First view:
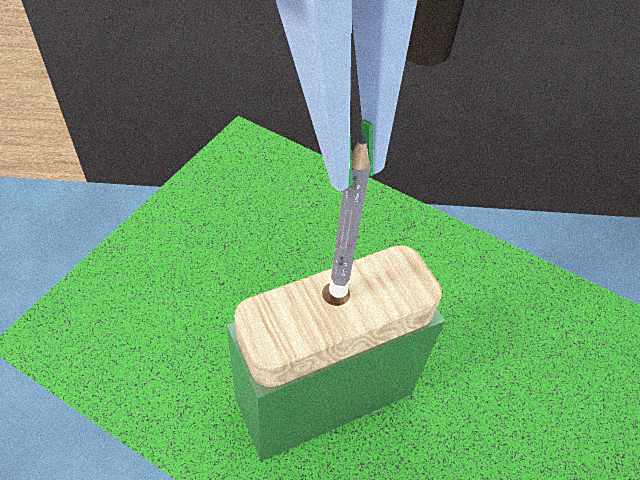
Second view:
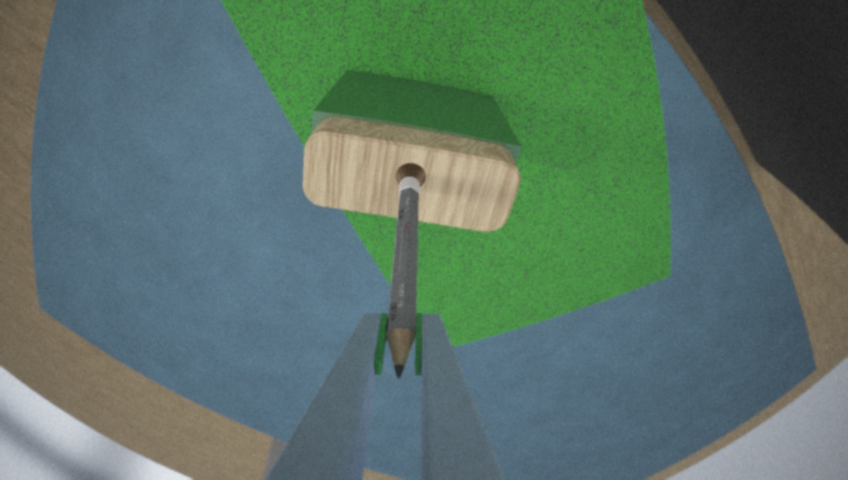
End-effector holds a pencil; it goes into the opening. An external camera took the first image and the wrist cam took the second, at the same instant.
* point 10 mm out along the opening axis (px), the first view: (337, 284)
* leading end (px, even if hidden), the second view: (409, 184)
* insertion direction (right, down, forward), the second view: [0.00, -0.59, 0.81]
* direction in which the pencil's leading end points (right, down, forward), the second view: [0.00, -0.59, 0.81]
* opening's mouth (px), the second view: (410, 176)
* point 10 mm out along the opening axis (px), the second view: (410, 185)

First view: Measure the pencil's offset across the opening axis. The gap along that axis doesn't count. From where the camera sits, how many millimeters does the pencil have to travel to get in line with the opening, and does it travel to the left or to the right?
1 mm, to the left

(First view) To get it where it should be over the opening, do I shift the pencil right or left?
left
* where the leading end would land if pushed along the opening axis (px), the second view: (410, 179)
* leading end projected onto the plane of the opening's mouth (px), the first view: (337, 296)
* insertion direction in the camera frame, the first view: [-0.06, 0.61, 0.79]
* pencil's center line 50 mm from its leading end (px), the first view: (347, 236)
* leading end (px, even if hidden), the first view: (338, 290)
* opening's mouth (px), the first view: (336, 293)

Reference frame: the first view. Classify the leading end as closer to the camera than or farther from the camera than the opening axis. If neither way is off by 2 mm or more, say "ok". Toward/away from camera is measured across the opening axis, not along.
ok
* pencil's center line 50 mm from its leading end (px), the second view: (406, 241)

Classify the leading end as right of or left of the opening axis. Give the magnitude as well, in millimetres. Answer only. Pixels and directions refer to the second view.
0 mm

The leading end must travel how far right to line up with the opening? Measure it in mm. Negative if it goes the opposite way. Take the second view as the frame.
0
